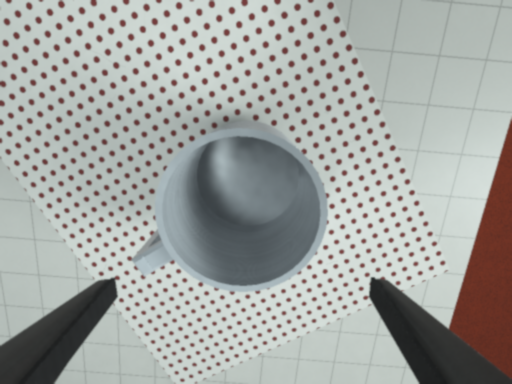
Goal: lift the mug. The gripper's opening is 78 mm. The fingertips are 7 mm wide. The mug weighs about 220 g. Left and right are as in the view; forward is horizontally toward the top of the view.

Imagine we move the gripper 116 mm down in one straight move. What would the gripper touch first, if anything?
The mug

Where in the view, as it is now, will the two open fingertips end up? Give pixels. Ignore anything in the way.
(194, 190) and (309, 189)

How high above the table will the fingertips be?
23 mm
